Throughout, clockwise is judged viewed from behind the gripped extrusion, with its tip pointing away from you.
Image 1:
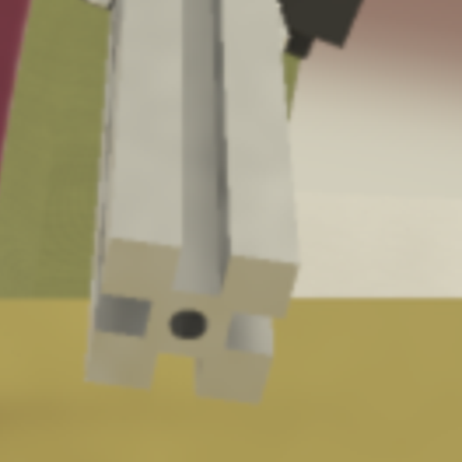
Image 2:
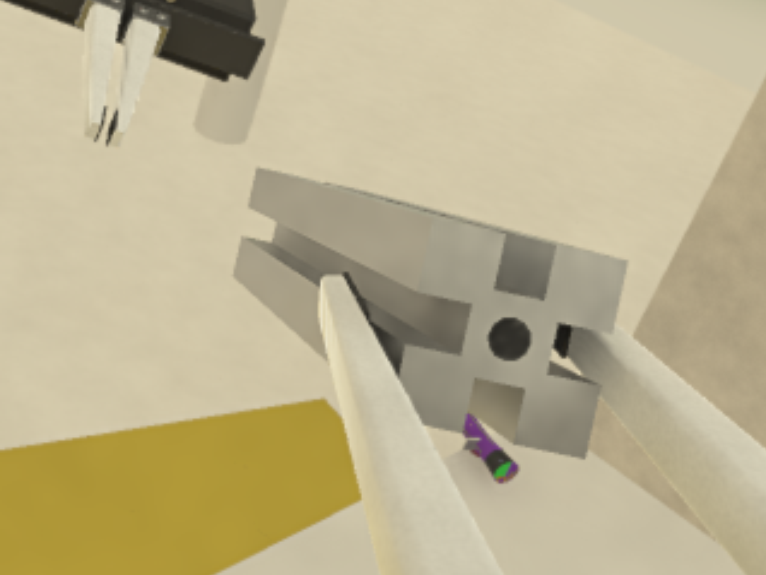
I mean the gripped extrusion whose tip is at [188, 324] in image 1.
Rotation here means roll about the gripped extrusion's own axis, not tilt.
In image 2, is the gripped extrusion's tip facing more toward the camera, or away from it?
away
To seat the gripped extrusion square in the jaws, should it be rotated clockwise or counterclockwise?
counterclockwise
